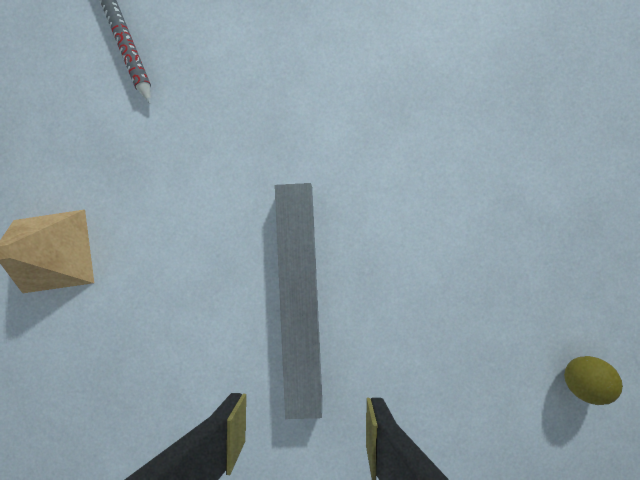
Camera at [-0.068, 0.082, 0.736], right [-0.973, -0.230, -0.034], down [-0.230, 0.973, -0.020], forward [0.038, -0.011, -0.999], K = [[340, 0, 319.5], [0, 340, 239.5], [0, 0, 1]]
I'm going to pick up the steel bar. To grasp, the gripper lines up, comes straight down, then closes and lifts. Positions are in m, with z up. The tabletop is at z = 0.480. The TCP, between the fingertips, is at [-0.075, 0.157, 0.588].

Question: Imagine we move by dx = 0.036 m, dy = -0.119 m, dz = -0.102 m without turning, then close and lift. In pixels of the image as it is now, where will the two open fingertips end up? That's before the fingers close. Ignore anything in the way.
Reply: [270, 179] and [340, 180]

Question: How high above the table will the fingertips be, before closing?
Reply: 0.005 m

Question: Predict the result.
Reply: It swings in the fingers, since they grip too far from its center of mass.

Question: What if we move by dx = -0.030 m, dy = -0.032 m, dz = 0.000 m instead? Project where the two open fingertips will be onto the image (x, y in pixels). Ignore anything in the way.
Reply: [329, 362] and [450, 365]

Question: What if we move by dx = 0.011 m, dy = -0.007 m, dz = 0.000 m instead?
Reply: [225, 394] and [345, 398]
